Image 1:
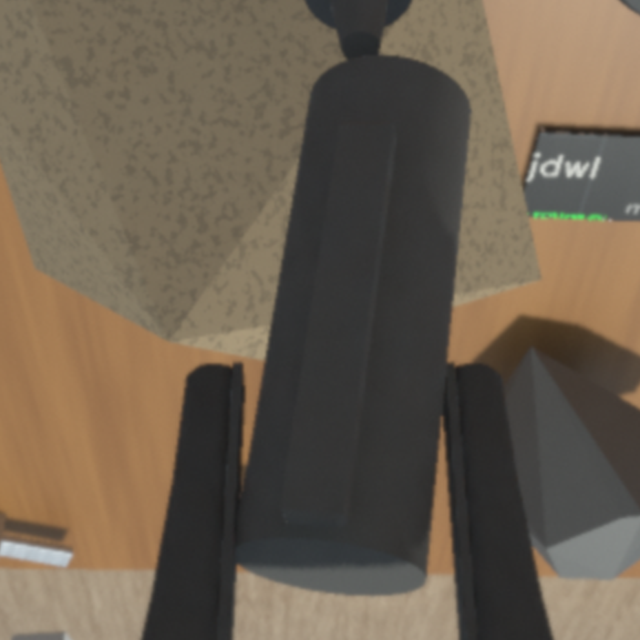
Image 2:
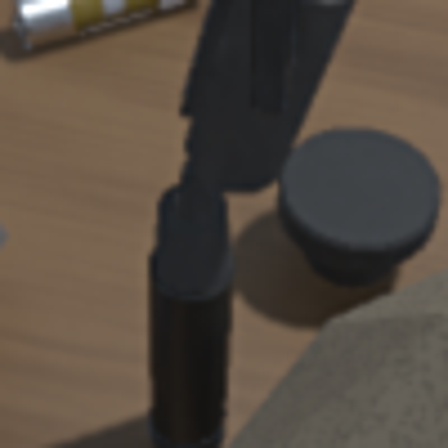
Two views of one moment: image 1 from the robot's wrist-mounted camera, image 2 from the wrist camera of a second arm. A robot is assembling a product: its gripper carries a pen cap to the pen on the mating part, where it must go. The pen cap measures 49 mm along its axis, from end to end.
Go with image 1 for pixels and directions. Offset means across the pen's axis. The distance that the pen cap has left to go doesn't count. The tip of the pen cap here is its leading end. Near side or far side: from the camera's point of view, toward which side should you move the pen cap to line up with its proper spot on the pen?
Near side
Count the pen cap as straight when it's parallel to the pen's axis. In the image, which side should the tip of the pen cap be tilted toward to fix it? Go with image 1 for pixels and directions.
Left
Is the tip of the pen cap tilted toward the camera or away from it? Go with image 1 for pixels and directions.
toward
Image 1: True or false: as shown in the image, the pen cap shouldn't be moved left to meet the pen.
False
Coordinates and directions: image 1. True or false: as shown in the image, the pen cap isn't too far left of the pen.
True
